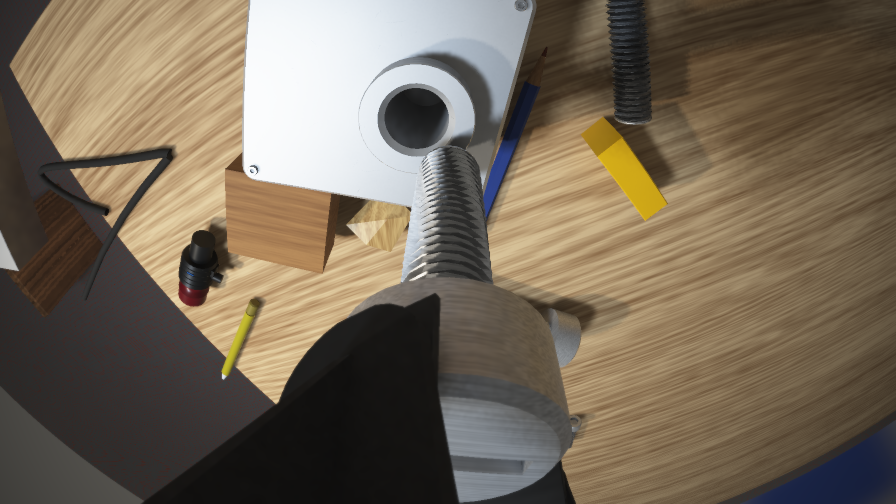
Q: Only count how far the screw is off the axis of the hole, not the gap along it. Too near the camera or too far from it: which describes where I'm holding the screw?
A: Too far from it.
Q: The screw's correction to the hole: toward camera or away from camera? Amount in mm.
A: Toward camera, 14 mm.
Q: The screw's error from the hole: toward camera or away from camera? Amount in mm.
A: Away from camera, 14 mm.
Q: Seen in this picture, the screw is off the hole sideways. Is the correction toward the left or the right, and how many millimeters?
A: Toward the left, 12 mm
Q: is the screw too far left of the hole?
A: no
